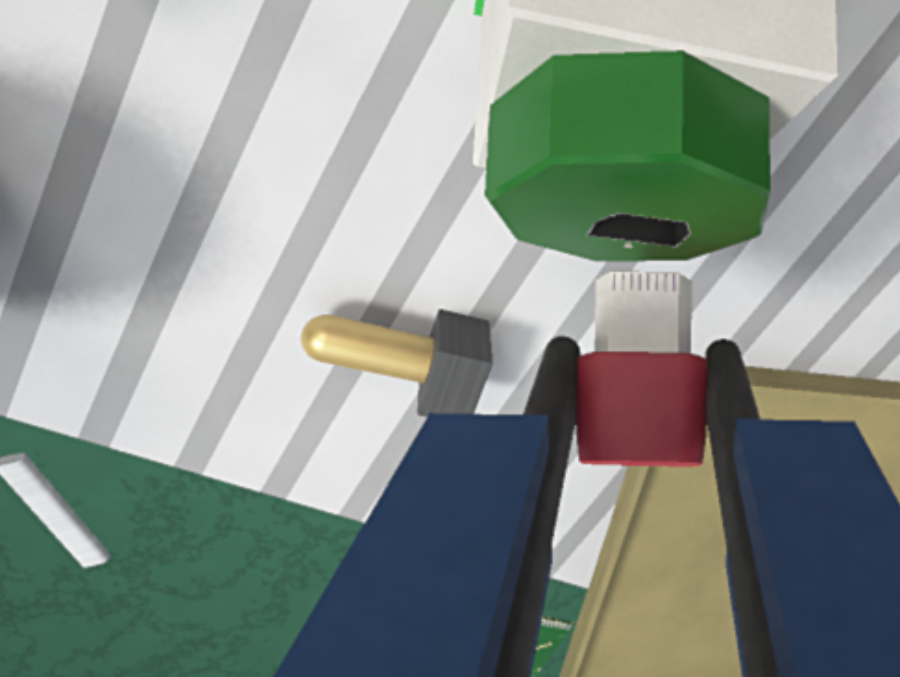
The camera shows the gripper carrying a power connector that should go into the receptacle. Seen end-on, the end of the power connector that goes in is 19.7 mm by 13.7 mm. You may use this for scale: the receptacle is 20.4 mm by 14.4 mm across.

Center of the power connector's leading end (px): (644, 281)
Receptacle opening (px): (642, 229)
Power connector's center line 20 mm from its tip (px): (642, 376)
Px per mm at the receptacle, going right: 4.7
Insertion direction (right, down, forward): [0.02, -0.98, 0.18]
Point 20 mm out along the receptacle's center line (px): (640, 321)
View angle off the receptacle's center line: 69.4 deg
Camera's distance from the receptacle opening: 16.2 cm
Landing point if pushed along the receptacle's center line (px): (645, 228)
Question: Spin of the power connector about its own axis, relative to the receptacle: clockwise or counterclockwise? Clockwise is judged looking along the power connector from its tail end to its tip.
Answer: Counterclockwise
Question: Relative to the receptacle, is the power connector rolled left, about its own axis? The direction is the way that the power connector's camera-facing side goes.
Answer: Yes
